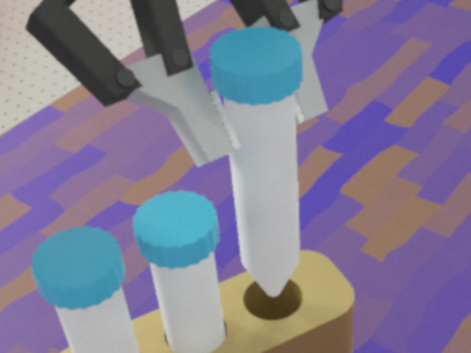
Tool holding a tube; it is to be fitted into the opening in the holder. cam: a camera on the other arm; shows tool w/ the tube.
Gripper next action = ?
Shift the tube 0.6 mm to the far side. Then push it straight in.
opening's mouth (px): (273, 297)
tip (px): (273, 291)
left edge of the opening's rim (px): (243, 299)
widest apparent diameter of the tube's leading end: 14 px
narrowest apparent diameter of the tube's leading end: 10 px
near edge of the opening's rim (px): (274, 320)
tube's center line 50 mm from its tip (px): (264, 176)
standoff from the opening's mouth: 3.9 mm
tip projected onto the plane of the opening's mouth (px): (273, 298)
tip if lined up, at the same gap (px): (272, 289)
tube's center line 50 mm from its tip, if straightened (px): (265, 176)
